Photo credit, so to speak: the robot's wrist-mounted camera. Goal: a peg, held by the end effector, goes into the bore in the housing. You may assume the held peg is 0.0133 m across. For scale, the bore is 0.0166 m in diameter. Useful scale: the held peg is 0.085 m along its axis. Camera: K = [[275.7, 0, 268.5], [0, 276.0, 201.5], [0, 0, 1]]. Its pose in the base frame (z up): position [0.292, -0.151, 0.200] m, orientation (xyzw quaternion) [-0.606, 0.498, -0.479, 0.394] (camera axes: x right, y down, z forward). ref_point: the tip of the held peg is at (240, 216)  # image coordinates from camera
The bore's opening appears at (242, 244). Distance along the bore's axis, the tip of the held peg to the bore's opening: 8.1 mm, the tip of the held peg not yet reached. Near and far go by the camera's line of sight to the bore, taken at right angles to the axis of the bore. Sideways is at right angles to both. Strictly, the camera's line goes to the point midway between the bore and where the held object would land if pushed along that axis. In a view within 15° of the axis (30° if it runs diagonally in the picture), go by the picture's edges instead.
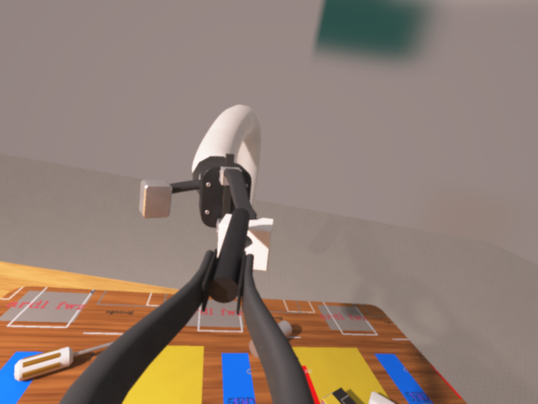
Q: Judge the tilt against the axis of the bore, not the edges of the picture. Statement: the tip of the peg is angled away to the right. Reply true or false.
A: false

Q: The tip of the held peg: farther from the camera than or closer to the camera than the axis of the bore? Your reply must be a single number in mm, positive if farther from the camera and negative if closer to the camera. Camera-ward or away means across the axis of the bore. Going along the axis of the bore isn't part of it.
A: -23.6

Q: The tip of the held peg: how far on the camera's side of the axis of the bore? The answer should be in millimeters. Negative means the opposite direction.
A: 23.6

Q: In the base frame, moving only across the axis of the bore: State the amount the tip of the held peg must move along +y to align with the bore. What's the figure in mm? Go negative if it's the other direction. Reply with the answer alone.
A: -4.0

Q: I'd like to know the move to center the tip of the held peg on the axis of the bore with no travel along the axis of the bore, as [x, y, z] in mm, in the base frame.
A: [1.0, -4.0, -24.9]

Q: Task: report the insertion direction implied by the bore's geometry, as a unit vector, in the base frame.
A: [1.00, 0.00, 0.04]

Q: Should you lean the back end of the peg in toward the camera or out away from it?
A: toward

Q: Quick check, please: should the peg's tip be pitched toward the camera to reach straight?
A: No

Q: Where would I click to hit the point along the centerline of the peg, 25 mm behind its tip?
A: (237, 231)

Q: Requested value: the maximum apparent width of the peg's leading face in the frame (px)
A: 18

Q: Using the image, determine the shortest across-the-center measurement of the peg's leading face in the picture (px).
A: 17

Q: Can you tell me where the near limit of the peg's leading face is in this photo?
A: (244, 208)

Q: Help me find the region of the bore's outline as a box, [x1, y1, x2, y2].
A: [231, 234, 253, 253]

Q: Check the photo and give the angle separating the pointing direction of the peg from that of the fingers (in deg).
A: 0

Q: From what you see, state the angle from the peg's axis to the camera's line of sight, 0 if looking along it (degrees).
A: 23

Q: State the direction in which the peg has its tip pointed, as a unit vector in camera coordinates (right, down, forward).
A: [-0.01, -0.33, 0.95]

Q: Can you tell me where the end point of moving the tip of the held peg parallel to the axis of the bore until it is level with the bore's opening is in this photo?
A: (242, 213)

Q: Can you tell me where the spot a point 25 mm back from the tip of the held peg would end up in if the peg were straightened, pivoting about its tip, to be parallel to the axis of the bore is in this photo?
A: (234, 229)

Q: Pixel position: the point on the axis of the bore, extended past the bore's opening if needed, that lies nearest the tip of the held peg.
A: (240, 248)
